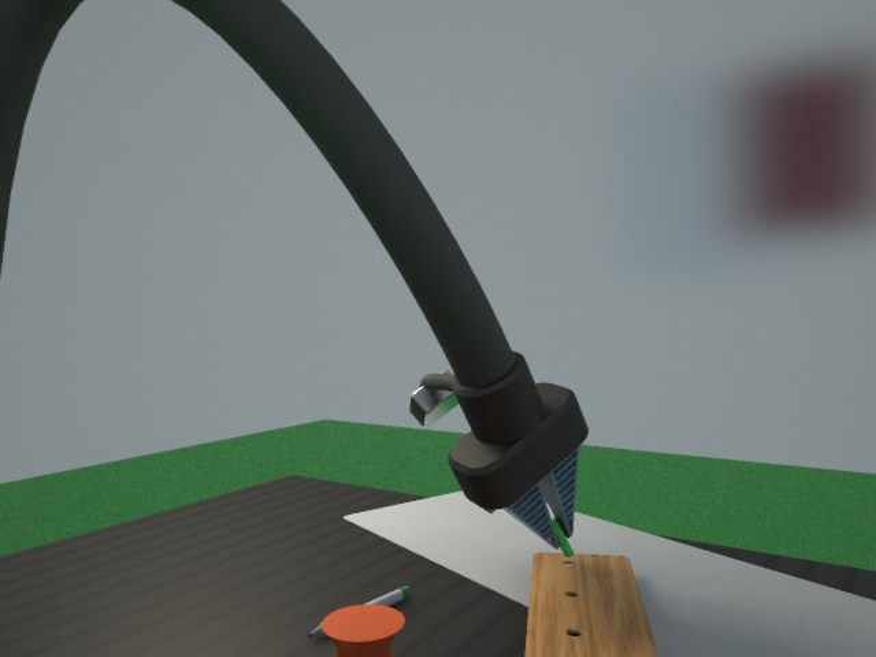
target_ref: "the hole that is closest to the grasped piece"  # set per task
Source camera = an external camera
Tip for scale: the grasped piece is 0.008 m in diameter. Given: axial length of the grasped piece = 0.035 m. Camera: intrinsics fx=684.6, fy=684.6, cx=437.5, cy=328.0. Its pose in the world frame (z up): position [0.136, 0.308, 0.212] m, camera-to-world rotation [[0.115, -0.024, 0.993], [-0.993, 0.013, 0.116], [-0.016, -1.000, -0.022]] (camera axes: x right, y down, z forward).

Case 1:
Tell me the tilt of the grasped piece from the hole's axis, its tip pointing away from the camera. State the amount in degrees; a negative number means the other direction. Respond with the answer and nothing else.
18.3

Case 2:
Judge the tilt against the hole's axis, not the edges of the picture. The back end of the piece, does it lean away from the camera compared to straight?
No

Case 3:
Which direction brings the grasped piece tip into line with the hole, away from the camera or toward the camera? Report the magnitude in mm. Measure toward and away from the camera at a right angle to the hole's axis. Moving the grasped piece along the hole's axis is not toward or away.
Can't tell exactly from this view: probably between 12 mm toward and 1 mm away. I'd look again from closer, or from another side.

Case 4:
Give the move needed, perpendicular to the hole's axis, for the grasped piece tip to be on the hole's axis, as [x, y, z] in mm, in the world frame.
[-3.0, 0.5, 0.0]

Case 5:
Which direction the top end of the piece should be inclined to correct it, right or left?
It should be inclined to the right.

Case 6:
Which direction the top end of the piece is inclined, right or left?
It is inclined to the left.

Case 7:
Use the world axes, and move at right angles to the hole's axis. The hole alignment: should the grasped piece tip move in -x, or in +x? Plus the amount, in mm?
Hard to tell from this view: probably between 12 mm -x and 1 mm +x. I'd look again from closer, or from another side.

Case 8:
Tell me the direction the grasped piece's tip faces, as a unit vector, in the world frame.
[0.25, -0.44, -0.86]
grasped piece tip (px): (569, 554)
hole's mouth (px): (569, 563)
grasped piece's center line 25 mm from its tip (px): (555, 529)
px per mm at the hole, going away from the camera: 0.5
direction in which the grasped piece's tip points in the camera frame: [0.48, 0.85, 0.22]
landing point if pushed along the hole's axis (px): (569, 561)
